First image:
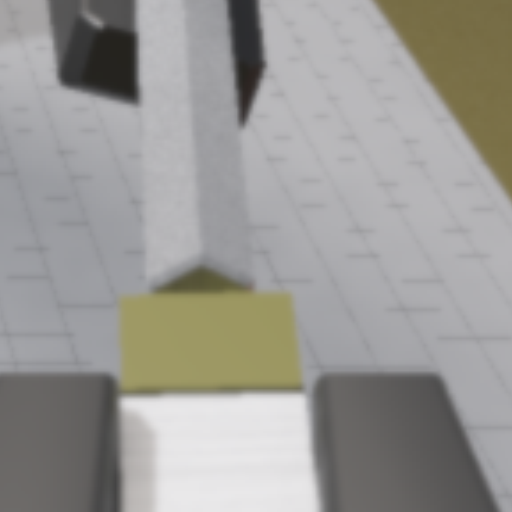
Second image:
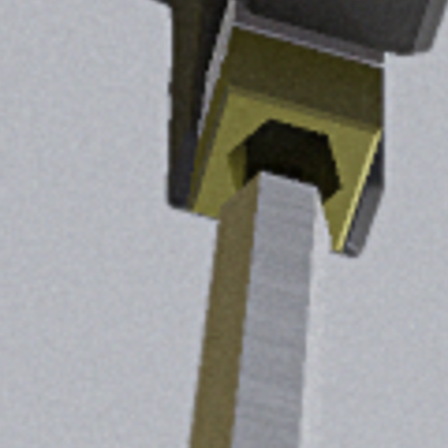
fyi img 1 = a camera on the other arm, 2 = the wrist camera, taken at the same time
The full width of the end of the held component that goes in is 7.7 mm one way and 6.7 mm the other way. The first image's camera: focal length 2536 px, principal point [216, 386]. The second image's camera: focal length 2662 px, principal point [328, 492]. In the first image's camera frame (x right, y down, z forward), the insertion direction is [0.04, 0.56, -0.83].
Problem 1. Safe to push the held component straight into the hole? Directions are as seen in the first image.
Yes. It's lined up and straight, so slide it straight in.
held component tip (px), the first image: [201, 310]
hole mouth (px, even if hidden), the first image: [205, 370]
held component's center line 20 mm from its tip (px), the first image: [190, 154]
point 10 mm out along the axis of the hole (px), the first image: [199, 281]
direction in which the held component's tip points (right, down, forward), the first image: [0.04, 0.55, -0.83]
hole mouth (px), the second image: [283, 172]
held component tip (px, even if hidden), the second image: [275, 218]
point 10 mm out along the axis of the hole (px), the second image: [278, 240]
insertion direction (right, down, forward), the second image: [0.02, -0.55, 0.83]
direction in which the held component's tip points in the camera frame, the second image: [0.03, -0.55, 0.83]
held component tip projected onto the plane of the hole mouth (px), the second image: [279, 171]
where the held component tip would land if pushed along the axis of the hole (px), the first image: [205, 374]
